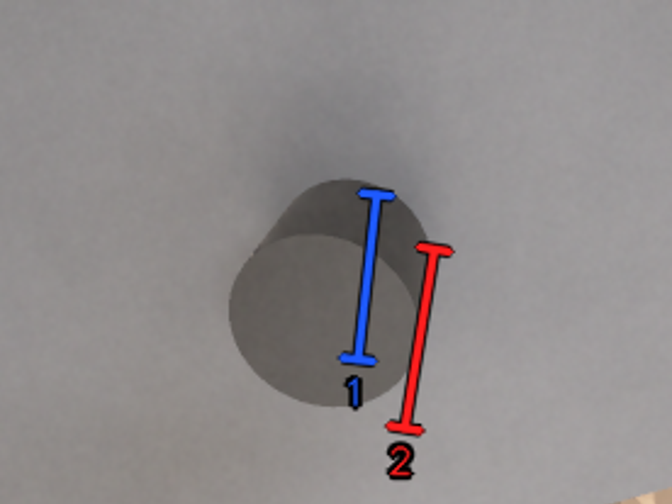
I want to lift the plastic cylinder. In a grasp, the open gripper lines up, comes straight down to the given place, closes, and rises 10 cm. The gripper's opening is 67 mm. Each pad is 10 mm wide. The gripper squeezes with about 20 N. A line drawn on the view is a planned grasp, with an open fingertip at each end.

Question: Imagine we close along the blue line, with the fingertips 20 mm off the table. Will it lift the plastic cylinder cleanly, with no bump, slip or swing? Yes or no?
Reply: Yes
